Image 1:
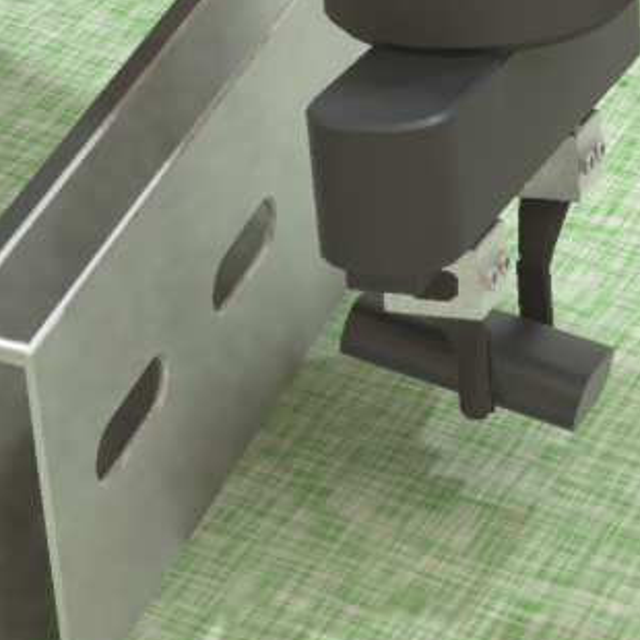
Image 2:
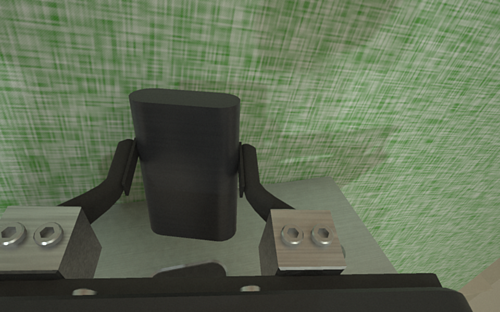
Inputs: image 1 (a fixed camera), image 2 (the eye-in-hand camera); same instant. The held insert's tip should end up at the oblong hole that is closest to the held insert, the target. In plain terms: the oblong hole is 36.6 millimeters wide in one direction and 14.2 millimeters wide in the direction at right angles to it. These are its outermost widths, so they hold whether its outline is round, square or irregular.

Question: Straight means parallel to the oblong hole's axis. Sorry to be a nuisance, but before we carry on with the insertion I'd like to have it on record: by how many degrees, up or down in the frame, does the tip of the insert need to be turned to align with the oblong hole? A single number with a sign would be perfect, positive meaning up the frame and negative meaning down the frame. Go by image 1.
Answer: -7°

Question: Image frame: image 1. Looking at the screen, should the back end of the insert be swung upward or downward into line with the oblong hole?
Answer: upward

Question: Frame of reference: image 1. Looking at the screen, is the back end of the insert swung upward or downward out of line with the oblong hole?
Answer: downward

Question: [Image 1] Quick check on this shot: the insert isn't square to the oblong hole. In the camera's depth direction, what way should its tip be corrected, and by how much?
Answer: Away from the camera, 6°

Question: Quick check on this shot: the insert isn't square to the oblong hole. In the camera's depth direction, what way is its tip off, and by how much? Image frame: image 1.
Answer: Toward the camera, 6°

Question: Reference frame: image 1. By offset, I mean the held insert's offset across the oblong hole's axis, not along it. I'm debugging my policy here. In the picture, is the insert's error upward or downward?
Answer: Downward
